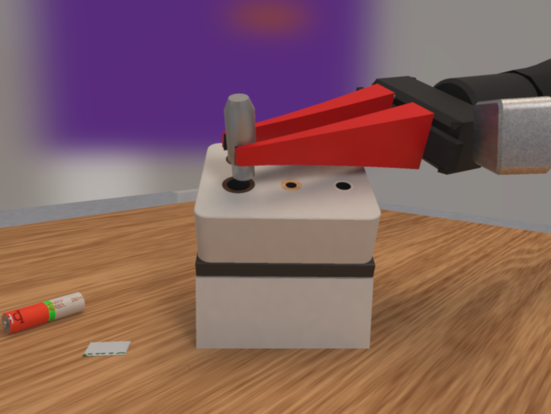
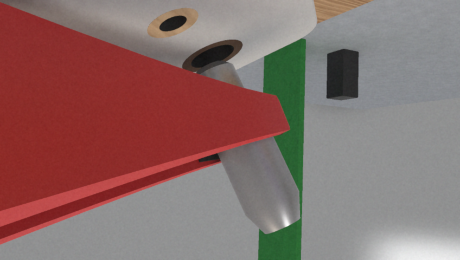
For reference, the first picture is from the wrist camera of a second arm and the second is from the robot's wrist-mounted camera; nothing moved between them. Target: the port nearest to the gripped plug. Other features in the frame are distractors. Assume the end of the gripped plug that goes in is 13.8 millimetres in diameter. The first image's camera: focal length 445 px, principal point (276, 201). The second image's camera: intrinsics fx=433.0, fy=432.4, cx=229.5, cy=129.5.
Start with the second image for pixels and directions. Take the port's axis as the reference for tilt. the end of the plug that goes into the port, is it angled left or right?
left
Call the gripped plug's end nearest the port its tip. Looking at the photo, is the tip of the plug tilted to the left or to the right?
To the left.
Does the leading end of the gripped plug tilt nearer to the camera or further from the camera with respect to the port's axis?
Nearer
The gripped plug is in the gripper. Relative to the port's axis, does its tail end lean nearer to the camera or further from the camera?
Further
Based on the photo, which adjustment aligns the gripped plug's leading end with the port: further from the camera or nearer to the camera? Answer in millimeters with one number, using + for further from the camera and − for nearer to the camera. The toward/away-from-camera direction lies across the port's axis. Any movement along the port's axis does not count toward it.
+3
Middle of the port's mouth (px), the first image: (238, 184)
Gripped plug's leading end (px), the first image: (243, 177)
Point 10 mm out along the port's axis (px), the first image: (238, 170)
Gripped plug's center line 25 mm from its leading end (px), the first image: (241, 140)
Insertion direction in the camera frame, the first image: [-0.03, 0.83, 0.56]
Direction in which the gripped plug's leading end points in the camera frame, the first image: [0.01, 0.81, 0.59]
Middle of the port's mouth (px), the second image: (212, 56)
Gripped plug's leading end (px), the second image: (210, 68)
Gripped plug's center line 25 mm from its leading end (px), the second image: (244, 142)
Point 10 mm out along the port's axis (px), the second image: (224, 85)
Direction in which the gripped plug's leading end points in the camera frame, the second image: [-0.41, -0.90, 0.14]
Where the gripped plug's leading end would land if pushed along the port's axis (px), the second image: (205, 56)
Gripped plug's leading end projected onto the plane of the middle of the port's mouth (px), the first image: (243, 183)
